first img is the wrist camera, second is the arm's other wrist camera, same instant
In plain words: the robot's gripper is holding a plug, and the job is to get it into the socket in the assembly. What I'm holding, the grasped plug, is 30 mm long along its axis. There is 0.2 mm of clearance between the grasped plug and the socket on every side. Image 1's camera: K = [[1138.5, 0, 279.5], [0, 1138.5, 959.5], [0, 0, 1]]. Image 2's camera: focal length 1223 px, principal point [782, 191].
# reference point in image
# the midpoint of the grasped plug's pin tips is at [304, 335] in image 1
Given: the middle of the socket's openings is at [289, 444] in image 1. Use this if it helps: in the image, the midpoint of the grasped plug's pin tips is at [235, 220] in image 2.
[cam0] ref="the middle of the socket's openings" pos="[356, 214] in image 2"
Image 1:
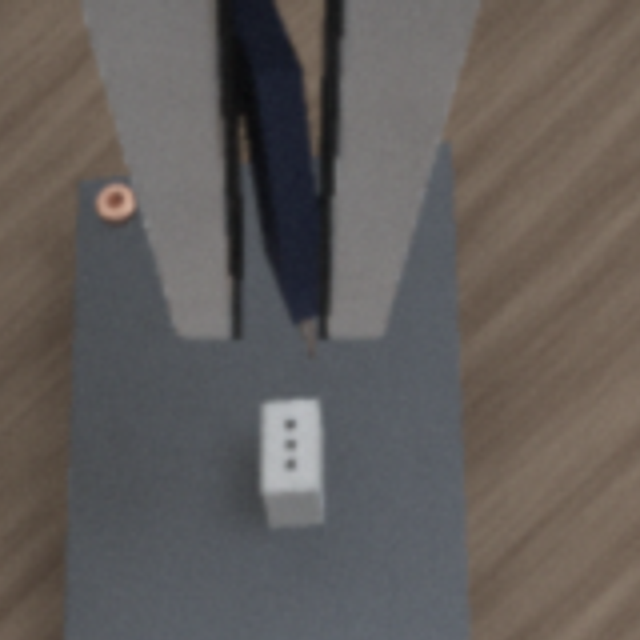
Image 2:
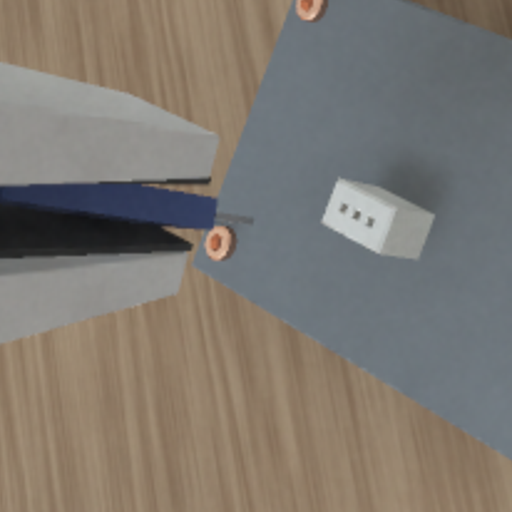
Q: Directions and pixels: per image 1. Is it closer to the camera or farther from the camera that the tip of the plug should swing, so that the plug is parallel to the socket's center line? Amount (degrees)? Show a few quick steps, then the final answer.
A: If it were straight, the plug would be seen about 39° from end-on
It's seen about 42° from end-on
Its tail end leans 42 - 39 = 3° farther from the camera, so its tip points closer to the camera
So: 3 degrees farther
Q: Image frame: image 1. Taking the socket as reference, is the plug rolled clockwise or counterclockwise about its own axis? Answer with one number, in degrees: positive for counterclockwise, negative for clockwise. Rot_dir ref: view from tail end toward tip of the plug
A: 18
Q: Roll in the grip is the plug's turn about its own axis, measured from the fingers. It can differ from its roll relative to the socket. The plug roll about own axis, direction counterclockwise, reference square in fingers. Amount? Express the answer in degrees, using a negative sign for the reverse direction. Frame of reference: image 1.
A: 18
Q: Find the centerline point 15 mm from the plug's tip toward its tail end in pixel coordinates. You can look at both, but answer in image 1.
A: [285, 202]
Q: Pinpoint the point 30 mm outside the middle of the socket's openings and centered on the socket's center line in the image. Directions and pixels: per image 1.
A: [252, 228]
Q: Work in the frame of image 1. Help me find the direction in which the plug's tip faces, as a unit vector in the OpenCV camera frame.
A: [0.13, 0.22, 0.97]
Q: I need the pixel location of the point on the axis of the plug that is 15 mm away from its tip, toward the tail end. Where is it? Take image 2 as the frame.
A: [118, 201]
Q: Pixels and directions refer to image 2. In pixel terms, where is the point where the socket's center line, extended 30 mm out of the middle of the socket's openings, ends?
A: [141, 175]
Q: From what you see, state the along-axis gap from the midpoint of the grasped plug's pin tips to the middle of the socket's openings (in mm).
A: 16.8
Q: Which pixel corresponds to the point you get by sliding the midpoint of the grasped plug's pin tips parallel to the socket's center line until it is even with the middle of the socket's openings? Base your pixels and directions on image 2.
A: [346, 238]
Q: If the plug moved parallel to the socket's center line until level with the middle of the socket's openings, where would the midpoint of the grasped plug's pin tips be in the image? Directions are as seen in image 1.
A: [318, 442]
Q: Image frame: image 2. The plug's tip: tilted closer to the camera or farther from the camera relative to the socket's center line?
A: farther
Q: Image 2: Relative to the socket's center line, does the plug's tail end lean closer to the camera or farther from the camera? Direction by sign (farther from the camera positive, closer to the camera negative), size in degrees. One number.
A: -2
